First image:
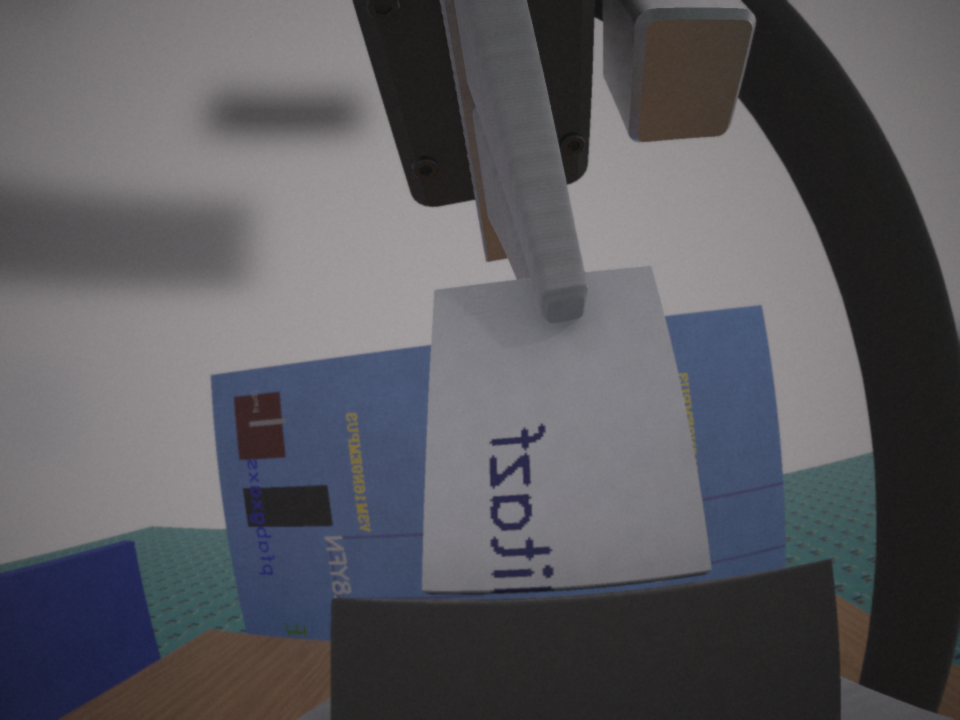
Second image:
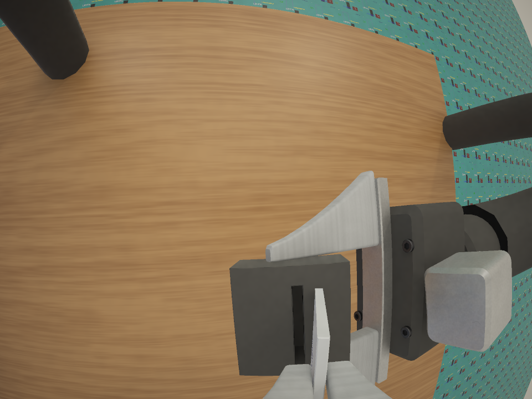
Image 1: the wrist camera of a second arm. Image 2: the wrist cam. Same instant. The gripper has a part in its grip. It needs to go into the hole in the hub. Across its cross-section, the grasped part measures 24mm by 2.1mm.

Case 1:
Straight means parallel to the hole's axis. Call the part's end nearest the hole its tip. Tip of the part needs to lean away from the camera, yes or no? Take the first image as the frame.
Yes

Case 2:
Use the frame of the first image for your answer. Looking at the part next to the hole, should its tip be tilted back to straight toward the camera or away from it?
Its tip should be tilted back away from the camera.

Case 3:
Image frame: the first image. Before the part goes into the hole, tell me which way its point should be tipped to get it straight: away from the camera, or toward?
Away

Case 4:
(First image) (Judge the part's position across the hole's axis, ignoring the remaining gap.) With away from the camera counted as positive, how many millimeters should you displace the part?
5.0 mm

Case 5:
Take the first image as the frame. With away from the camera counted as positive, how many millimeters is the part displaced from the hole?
-5.0 mm
